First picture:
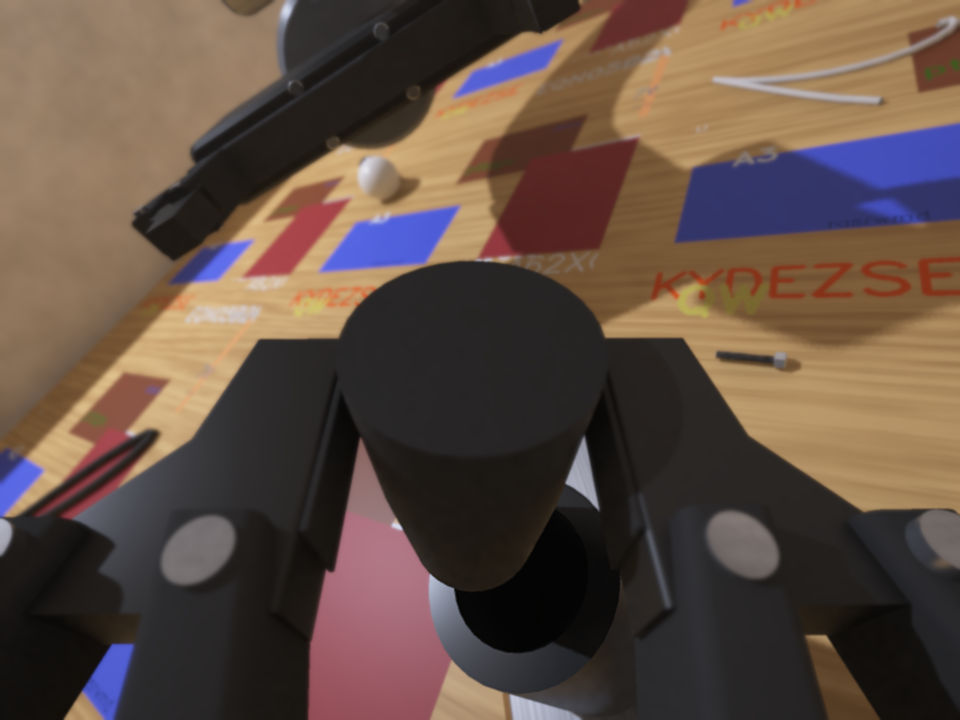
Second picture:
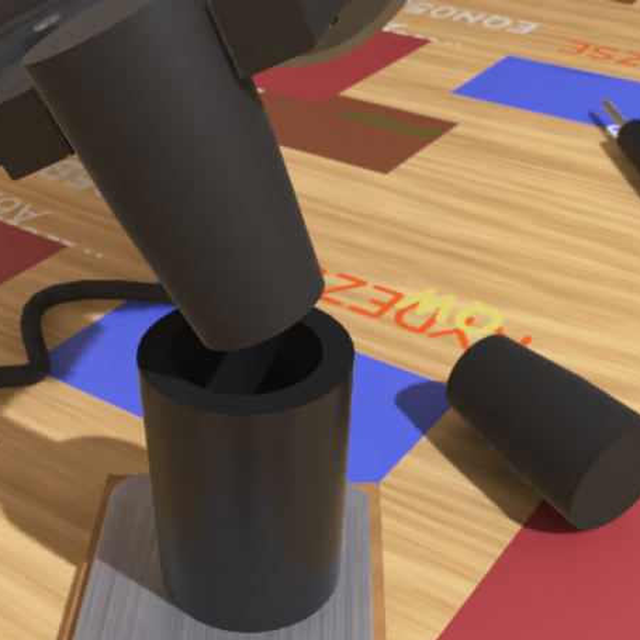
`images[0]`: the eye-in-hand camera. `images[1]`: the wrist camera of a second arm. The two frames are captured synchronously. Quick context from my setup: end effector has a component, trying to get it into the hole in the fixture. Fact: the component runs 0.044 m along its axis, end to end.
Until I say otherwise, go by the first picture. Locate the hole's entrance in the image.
(517, 569)

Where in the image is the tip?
(473, 526)

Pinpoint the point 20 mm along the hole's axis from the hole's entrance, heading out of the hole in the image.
(468, 529)

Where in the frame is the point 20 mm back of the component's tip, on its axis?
(473, 466)

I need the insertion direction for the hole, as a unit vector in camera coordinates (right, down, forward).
[0.41, 0.61, 0.68]

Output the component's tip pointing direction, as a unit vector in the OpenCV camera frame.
[-0.01, 0.68, 0.74]

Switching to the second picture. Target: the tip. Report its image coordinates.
(262, 309)

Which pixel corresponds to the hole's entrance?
(245, 349)

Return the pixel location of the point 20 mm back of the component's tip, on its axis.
(200, 188)

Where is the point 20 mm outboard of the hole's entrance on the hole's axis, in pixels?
(242, 233)

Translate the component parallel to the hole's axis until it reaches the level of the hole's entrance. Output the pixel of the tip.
(262, 367)

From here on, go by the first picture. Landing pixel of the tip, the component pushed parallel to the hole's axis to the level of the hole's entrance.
(497, 546)

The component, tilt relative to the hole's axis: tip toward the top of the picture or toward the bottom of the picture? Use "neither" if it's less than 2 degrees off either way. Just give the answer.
neither

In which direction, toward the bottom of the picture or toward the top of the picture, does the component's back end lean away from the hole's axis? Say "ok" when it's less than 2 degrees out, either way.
ok

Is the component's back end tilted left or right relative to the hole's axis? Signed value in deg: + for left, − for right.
-25

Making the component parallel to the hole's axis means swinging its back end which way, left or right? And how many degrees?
25 degrees left

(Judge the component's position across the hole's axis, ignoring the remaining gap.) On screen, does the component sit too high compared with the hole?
Yes

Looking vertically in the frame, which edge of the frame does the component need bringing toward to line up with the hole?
The bottom edge
